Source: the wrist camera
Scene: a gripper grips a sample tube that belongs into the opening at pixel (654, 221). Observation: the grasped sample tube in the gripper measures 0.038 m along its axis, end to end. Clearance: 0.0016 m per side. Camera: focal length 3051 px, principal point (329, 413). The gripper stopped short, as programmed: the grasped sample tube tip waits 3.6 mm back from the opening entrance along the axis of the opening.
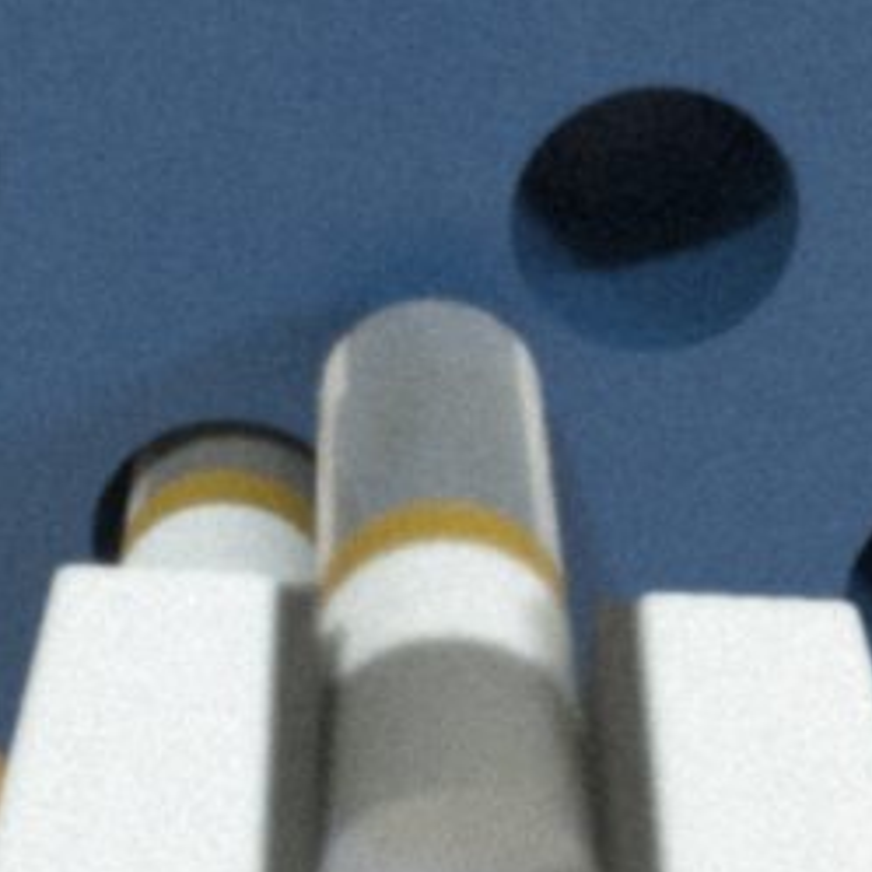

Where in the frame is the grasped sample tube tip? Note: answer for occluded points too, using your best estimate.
(429, 389)
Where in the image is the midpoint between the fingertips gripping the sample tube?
(448, 681)
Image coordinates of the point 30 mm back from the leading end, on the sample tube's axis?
(448, 769)
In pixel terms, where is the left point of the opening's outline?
(510, 241)
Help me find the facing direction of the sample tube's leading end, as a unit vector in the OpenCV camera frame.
[0.01, -0.45, 0.89]
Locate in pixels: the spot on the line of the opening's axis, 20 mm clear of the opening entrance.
(701, 433)
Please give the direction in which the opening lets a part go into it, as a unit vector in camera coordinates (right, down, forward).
[0.01, -0.46, 0.89]
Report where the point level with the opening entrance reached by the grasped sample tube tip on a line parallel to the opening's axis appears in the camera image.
(427, 353)
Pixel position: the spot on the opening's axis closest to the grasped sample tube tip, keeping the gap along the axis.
(661, 255)
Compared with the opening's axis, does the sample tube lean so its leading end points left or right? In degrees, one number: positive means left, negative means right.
0.1
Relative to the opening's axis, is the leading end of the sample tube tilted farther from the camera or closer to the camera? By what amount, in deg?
Farther, 0.4°
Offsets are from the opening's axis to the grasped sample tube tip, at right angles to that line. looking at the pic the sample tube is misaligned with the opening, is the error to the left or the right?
to the left
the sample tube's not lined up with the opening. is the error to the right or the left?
to the left
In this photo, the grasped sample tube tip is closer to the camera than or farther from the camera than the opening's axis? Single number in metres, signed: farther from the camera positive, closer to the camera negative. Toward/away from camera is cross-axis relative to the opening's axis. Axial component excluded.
0.0049
